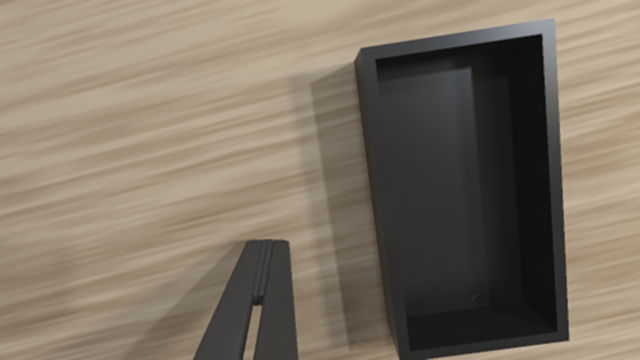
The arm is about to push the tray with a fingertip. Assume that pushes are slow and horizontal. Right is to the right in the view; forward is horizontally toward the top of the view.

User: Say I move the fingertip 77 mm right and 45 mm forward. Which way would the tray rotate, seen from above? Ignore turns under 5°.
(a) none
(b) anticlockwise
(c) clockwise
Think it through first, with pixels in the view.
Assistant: The push goes from (268, 244) to (471, 130).
In the view, it goes mostly right.
The center of mass is at (454, 194).
The push's line passes above the center of mass.
Pushing right, above the center of mass, turns it clockwise.
Answer: c

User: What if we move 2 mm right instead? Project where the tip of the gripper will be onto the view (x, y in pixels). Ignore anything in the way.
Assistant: (272, 244)
